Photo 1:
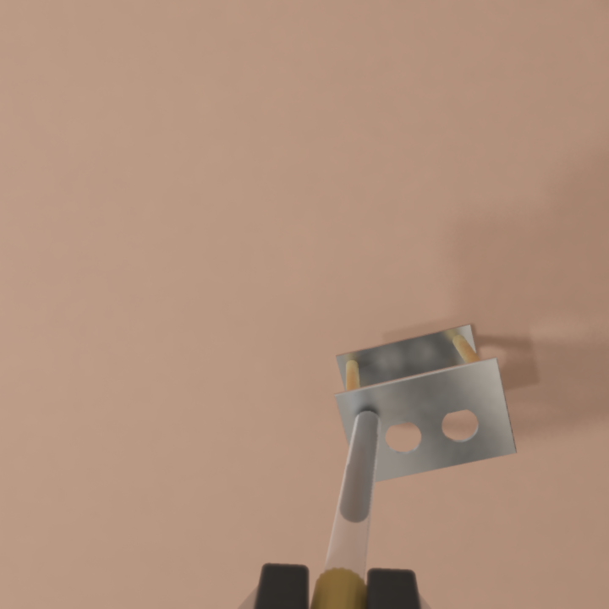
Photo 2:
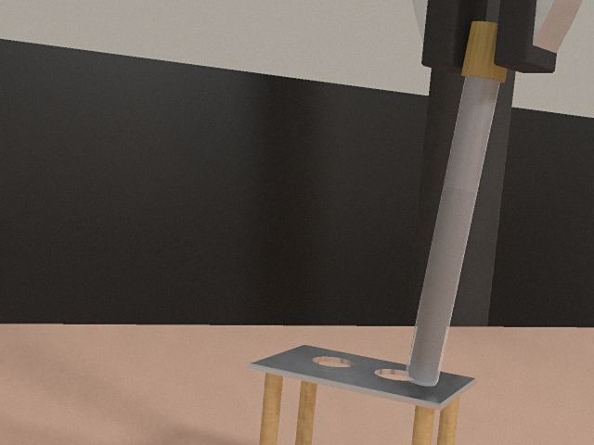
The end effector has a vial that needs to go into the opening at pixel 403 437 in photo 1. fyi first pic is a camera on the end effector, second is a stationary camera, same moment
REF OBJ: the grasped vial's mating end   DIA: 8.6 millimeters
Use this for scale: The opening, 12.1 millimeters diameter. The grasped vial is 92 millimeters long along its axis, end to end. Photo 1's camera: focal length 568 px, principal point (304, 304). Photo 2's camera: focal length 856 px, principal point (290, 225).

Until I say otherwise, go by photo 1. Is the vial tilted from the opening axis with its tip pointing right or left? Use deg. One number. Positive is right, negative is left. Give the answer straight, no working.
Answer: 6

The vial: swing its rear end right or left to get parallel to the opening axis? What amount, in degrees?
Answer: Right, 6°

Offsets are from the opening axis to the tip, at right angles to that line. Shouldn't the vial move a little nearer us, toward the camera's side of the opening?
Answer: No

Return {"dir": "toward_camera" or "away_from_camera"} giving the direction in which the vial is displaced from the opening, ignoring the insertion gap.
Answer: {"dir": "toward_camera"}
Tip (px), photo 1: (368, 421)
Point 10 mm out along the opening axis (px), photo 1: (406, 451)
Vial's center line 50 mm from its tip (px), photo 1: (354, 507)
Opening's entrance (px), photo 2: (396, 374)
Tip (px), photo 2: (420, 380)
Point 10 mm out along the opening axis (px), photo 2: (399, 339)
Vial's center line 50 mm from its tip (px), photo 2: (459, 193)
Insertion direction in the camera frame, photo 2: [-0.09, 0.99, 0.08]
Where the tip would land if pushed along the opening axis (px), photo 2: (420, 388)
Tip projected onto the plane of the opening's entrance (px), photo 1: (367, 419)

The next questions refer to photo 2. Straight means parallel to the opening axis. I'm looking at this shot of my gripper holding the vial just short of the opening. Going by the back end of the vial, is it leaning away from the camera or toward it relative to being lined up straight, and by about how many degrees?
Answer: Toward the camera, 3°

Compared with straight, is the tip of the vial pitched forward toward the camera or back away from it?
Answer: The tip is pitched back away from the camera.
